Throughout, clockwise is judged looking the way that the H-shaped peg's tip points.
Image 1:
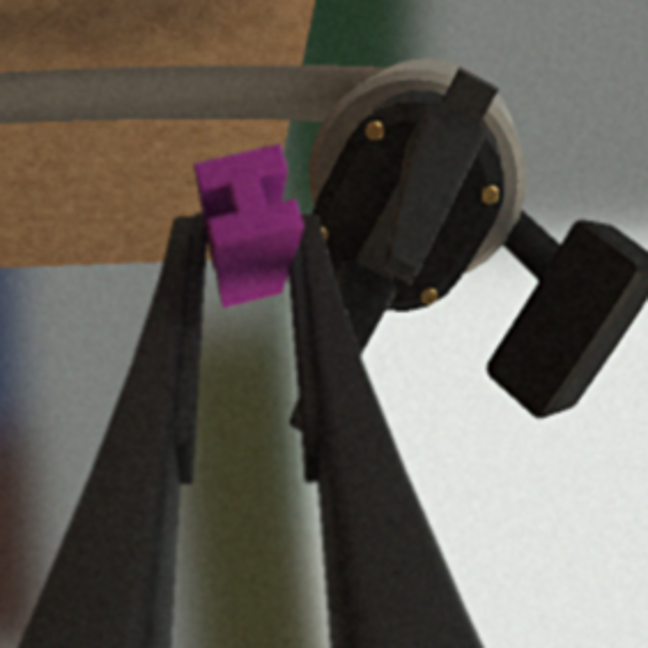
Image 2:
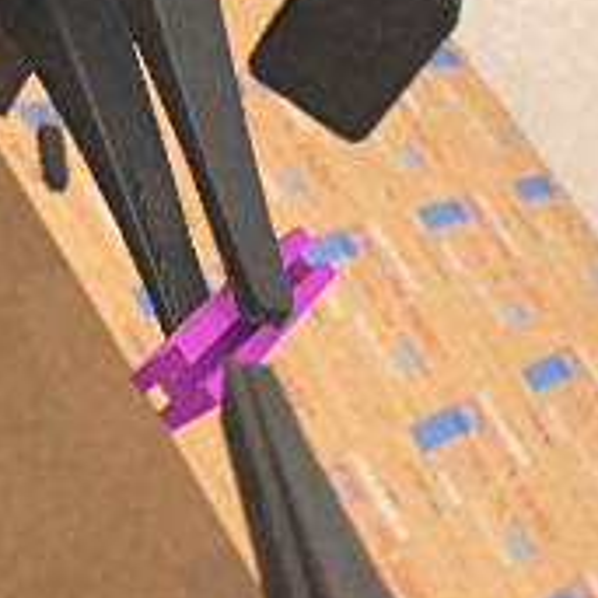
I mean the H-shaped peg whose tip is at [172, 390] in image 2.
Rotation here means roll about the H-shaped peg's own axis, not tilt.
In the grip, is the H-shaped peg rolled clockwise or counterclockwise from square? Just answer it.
counterclockwise

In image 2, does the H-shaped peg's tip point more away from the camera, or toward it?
toward
